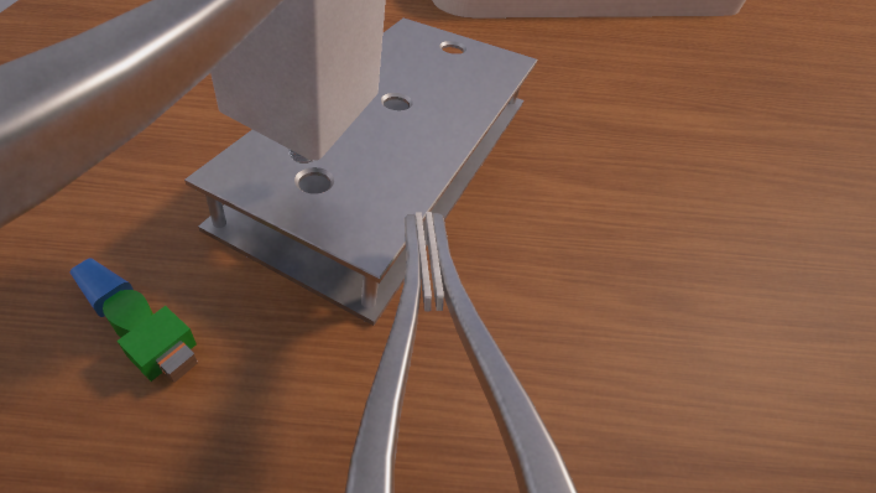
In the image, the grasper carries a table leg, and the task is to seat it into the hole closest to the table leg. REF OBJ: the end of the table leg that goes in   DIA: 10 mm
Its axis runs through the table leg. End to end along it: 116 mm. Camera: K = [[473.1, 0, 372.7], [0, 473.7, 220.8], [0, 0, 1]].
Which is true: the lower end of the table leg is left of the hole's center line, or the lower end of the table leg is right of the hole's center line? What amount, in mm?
3 mm left

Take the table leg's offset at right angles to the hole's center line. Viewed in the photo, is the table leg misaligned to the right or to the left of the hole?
Left

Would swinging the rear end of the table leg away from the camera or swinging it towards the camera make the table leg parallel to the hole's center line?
Away

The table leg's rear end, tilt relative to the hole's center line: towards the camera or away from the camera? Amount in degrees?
11.5° towards

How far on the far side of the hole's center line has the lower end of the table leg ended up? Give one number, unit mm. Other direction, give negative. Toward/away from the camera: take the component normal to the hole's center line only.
0
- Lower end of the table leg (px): [304, 152]
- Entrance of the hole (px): [314, 180]
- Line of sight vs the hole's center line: 48.3°
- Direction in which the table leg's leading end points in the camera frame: [-0.08, 0.53, 0.85]

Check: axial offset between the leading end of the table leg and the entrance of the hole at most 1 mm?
No
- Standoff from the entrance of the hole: 12 mm
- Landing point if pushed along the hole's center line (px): [305, 179]
